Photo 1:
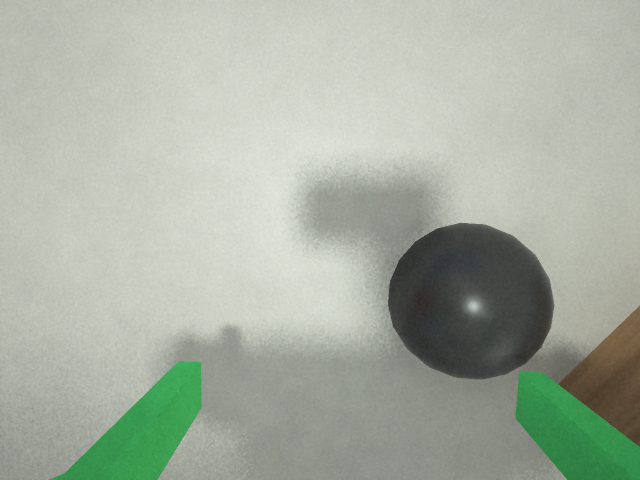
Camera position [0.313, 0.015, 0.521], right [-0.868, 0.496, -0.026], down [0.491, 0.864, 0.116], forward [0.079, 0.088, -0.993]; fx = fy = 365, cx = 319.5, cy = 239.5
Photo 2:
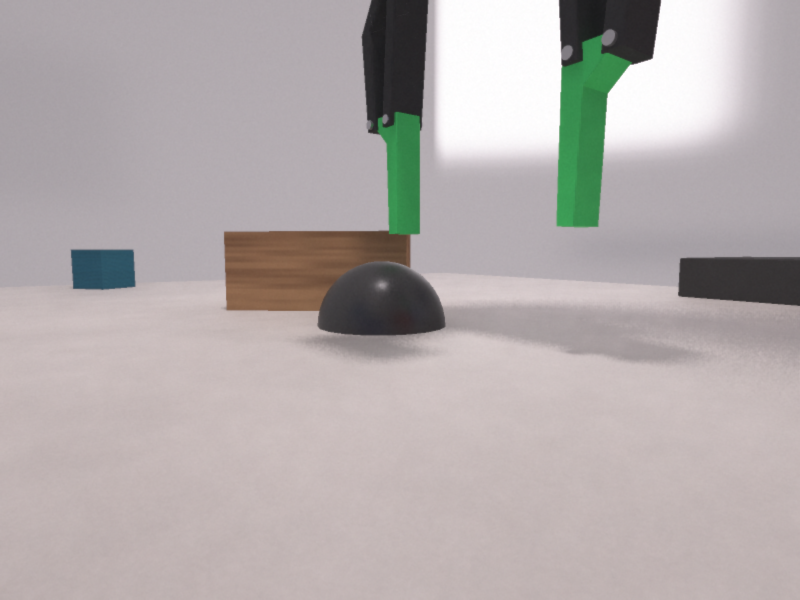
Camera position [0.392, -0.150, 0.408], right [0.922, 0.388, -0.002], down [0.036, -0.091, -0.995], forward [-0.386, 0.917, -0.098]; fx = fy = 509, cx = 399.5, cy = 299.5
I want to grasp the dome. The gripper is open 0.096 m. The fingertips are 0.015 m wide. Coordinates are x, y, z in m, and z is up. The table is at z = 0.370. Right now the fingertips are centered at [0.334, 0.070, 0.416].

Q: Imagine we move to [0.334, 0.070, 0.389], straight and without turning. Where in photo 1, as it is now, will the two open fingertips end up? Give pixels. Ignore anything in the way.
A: [225, 349] and [481, 357]

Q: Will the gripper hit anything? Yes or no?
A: Yes

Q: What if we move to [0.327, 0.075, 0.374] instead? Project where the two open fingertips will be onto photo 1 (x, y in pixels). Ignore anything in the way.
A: [257, 335] and [488, 342]

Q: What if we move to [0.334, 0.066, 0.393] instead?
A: [217, 344] and [479, 352]

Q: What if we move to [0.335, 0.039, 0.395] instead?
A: [173, 284] and [445, 291]

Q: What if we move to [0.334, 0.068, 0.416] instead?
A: [197, 380] and [515, 391]
